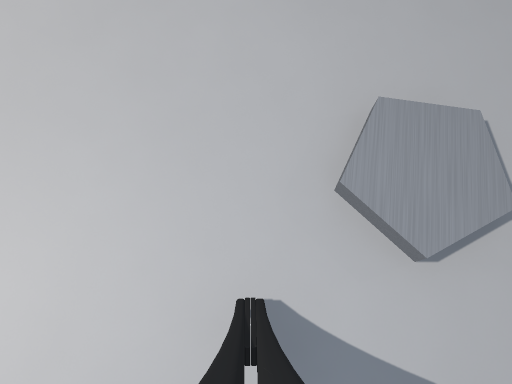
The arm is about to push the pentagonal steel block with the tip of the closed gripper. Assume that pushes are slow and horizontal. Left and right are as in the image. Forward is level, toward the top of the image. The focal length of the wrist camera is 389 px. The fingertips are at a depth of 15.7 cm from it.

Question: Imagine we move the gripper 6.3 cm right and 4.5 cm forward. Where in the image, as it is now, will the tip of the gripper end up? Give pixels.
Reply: (394, 199)

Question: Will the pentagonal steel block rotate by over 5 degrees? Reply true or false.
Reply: false
